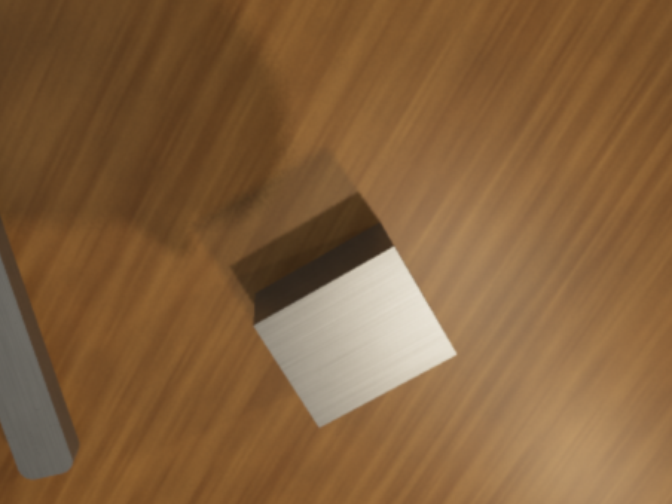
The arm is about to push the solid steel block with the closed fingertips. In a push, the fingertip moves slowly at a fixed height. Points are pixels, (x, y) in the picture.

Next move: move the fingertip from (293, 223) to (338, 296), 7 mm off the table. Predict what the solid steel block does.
It slides along with almost no turn.
